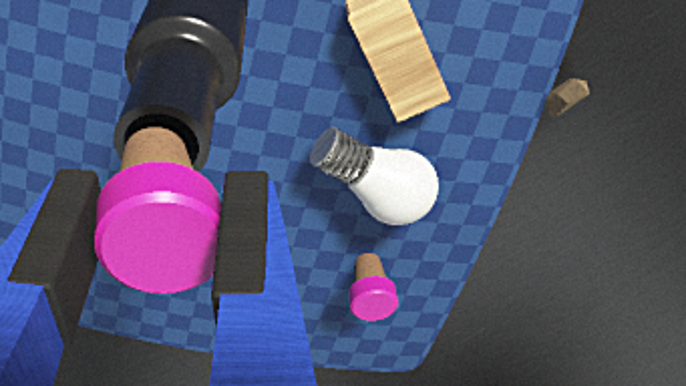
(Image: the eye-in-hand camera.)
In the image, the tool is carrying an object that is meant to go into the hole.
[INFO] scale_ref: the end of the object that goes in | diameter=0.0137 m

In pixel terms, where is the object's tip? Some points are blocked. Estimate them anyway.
(155, 154)
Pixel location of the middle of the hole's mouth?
(161, 145)
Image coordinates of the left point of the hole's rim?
(124, 134)
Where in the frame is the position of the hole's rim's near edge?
(169, 115)
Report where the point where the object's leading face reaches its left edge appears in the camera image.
(124, 147)
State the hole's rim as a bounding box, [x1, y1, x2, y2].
[123, 113, 198, 175]
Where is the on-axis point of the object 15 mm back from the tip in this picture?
(158, 200)
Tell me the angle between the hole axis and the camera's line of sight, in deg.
36
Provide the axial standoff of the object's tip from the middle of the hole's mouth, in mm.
5.4
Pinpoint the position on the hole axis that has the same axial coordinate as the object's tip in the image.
(156, 161)
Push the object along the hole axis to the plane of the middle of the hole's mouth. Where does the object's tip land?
(159, 137)
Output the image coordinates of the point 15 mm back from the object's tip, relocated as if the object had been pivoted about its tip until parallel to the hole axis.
(140, 206)
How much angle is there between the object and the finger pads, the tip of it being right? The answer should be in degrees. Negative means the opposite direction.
-11
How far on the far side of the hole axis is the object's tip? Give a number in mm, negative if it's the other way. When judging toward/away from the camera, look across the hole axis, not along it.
-1.6
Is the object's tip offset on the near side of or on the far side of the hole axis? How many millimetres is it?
1.6 mm to the near side
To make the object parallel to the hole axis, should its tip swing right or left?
Right
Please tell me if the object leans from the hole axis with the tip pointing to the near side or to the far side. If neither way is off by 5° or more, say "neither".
Far side
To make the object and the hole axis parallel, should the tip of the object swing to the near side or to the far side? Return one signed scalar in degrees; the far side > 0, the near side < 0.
-8
